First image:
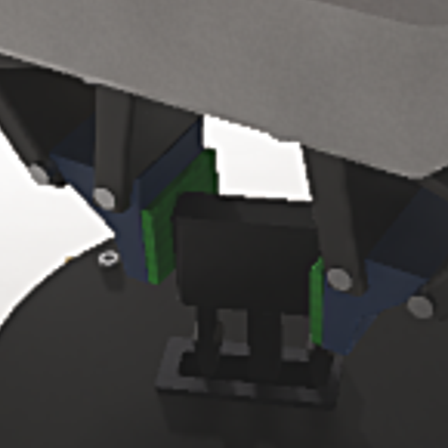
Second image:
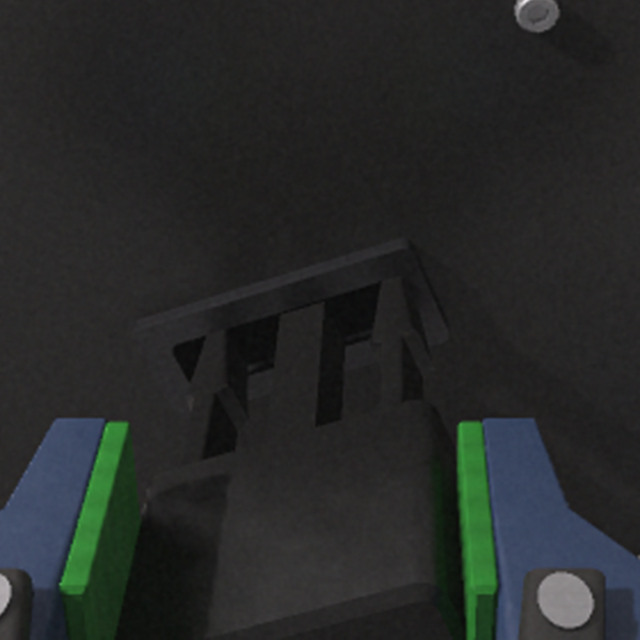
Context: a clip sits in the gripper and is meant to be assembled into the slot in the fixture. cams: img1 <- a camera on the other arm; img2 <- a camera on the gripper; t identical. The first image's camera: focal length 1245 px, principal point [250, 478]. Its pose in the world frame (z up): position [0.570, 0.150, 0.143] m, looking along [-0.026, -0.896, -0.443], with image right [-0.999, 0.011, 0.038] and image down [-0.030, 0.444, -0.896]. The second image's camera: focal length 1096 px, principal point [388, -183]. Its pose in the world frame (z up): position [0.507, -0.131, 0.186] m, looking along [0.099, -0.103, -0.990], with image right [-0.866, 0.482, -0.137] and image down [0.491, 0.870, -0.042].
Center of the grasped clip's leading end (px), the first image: [266, 368]
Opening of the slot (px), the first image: [250, 369]
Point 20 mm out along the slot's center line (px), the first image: [247, 296]
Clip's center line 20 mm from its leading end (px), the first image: [263, 295]
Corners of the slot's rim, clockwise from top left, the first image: [183, 349], [324, 363], [319, 389], [175, 375]
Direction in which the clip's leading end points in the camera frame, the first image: [0.03, 0.65, 0.76]
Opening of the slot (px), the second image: [290, 336]
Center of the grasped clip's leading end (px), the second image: [313, 326]
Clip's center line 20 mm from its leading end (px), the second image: [301, 468]
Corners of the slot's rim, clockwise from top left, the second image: [168, 346], [391, 278], [414, 326], [194, 392]
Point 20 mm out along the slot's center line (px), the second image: [275, 479]
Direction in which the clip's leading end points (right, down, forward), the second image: [0.00, -0.33, 0.94]
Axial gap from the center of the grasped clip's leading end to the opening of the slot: 0.0001 m
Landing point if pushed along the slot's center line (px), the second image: [313, 325]
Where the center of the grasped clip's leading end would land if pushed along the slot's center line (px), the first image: [266, 369]

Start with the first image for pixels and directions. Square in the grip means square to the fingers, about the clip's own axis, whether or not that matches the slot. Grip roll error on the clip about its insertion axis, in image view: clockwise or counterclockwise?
counterclockwise

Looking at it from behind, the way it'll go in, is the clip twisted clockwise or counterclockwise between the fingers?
counterclockwise

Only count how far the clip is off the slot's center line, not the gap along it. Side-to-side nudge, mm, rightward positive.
-3.4 mm

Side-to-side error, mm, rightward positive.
3.4 mm

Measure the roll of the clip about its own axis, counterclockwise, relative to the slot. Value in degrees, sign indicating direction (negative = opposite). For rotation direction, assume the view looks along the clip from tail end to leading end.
0

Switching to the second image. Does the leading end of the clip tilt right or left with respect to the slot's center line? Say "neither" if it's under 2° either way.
neither
